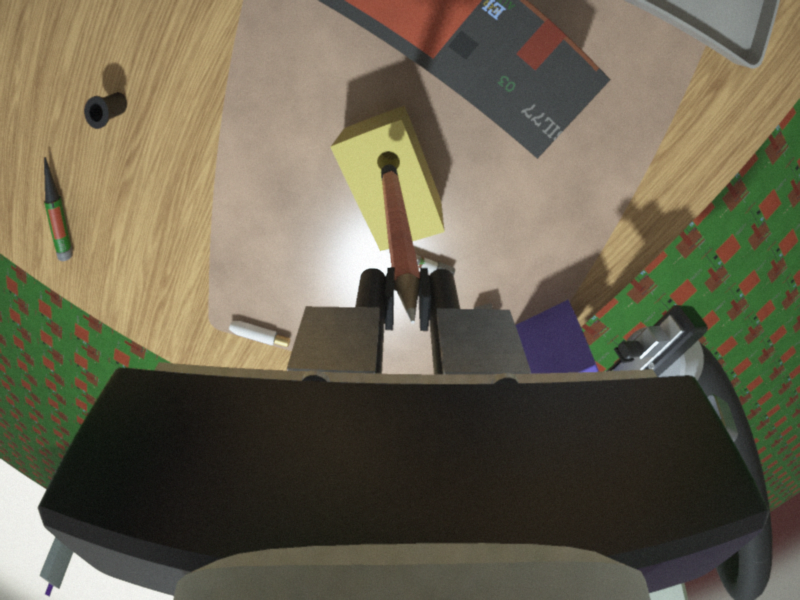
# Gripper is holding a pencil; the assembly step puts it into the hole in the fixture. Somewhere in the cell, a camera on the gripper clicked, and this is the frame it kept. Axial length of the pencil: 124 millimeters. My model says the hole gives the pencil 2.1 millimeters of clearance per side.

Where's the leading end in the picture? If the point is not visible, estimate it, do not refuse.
(388, 171)
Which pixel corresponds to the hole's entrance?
(388, 161)
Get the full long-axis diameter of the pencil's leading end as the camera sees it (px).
13 px
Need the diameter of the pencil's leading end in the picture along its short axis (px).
12 px
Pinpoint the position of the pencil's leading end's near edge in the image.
(390, 165)
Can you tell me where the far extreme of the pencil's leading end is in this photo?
(387, 177)
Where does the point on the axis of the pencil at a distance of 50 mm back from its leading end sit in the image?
(394, 208)
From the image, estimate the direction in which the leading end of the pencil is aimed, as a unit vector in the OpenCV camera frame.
[-0.07, -0.57, 0.82]
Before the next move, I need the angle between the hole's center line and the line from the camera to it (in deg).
18°
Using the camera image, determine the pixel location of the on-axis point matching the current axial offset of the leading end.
(385, 173)
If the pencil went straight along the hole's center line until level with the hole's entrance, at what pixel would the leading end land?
(391, 160)
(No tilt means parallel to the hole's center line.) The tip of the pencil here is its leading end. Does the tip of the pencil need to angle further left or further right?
Further right
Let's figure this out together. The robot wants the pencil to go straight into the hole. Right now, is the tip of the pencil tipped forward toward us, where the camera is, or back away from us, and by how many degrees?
Back away from us, 3 degrees.
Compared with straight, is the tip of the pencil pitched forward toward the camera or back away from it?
The tip is pitched back away from the camera.
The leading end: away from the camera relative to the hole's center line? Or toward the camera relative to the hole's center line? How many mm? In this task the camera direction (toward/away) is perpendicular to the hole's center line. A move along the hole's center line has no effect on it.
toward, 1 mm
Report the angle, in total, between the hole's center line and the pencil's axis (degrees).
7°
